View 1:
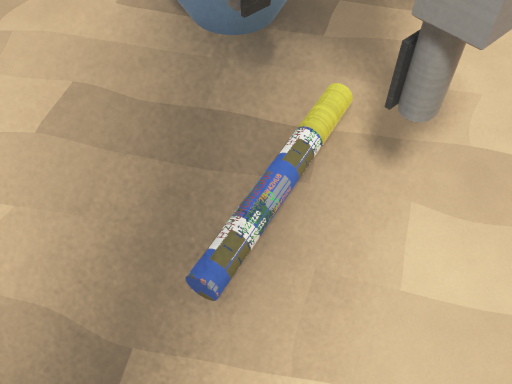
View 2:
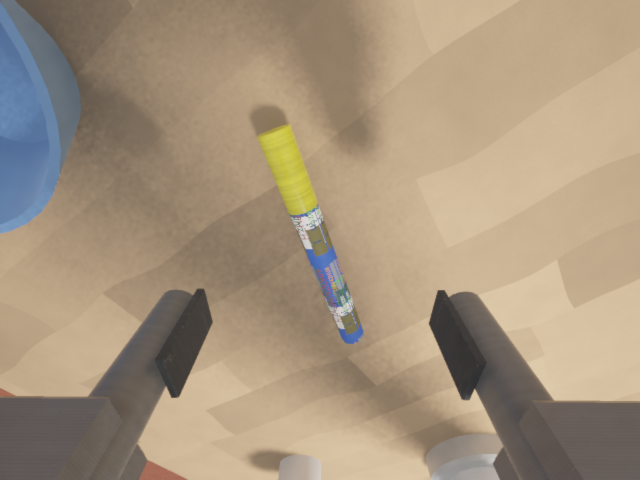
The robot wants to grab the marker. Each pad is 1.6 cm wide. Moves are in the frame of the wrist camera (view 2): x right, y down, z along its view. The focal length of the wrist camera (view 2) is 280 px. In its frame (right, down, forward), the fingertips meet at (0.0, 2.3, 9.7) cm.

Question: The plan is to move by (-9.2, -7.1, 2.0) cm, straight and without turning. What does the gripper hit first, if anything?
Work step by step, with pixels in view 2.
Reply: Path of the gripper's tip: (320, 306) to (99, 123)
Height above the table: 7.2 cm to 2.0 cm
After 6.1 cm, a finger hits the bowl at (52, 191).
Answer: The bowl

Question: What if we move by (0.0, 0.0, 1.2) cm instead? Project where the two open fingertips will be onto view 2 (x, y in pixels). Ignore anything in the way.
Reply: (221, 298) and (420, 299)

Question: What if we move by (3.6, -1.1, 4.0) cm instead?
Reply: (316, 264) and (474, 265)

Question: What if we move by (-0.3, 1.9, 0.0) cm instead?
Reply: (201, 361) and (424, 362)

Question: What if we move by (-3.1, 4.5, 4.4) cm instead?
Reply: (182, 373) and (335, 374)
